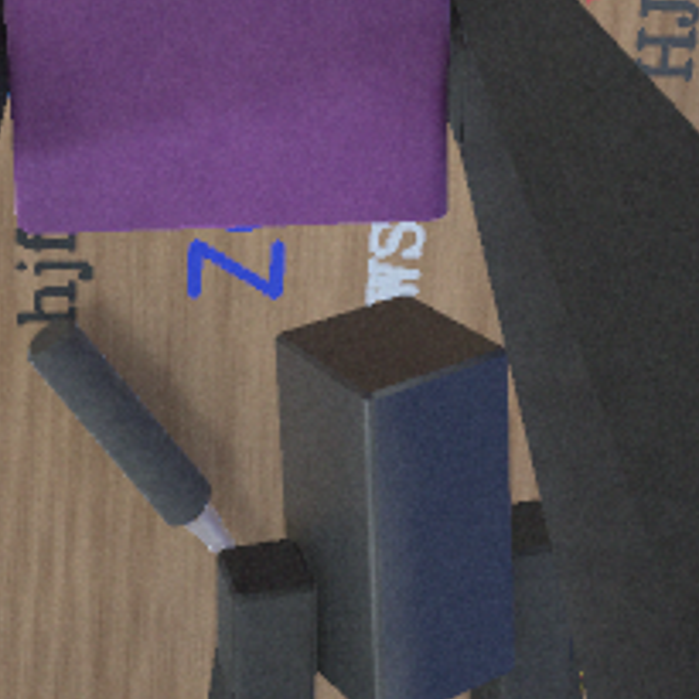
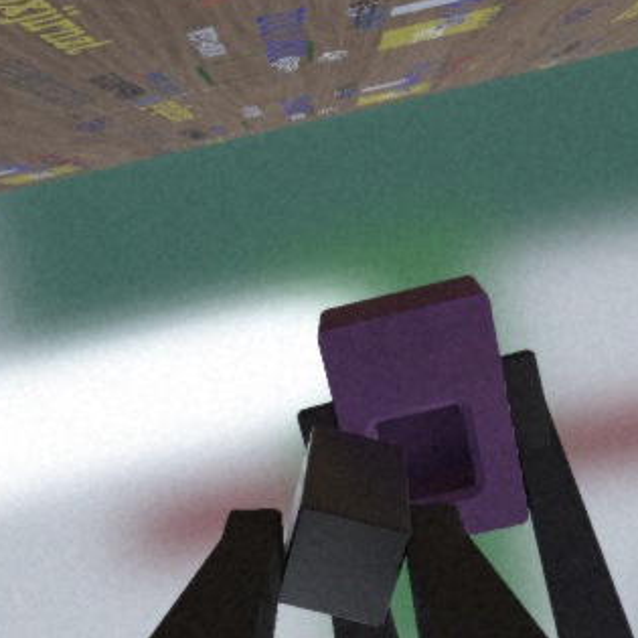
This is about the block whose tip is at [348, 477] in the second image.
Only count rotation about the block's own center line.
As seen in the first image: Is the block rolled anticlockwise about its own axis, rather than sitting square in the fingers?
yes
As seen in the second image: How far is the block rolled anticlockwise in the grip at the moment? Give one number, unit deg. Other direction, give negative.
-16
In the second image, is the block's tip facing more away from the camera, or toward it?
away
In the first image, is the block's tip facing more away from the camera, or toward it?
toward
